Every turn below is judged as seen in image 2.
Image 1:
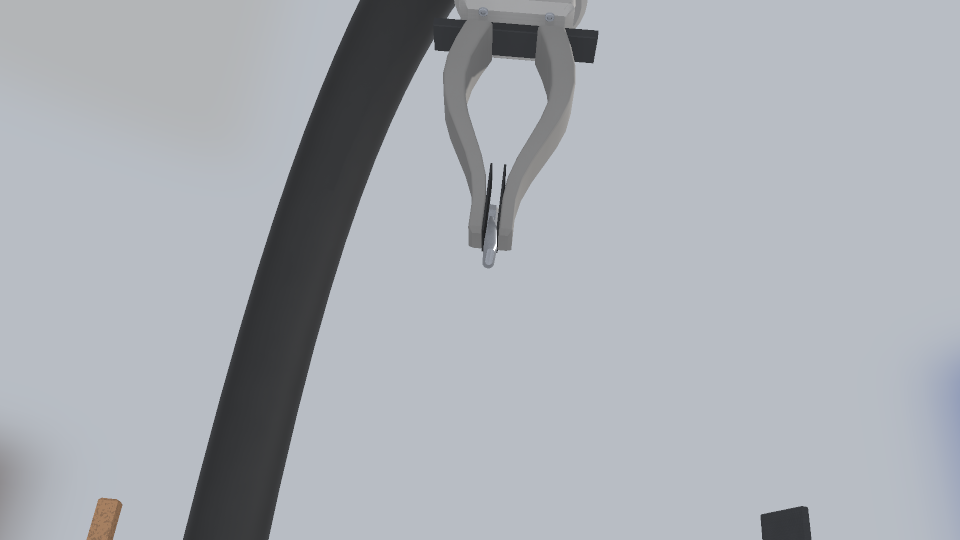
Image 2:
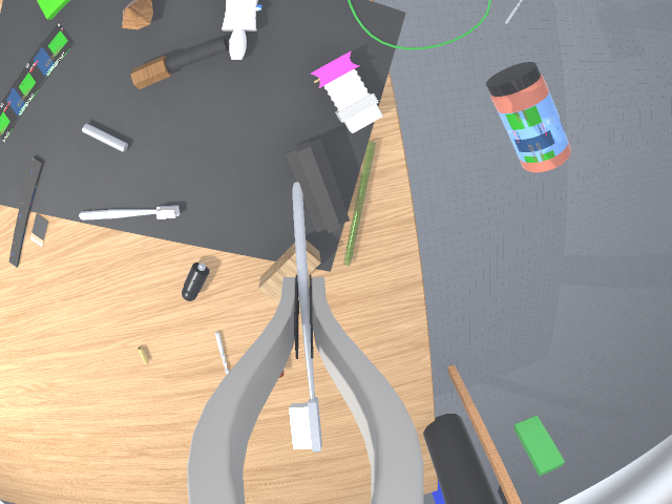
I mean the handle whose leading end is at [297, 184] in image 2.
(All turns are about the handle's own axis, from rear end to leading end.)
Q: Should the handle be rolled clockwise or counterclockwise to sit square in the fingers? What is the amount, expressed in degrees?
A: clockwise, 6°
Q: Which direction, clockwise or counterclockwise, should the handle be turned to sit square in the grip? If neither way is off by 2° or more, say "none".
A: clockwise
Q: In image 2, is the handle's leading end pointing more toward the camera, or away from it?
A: away
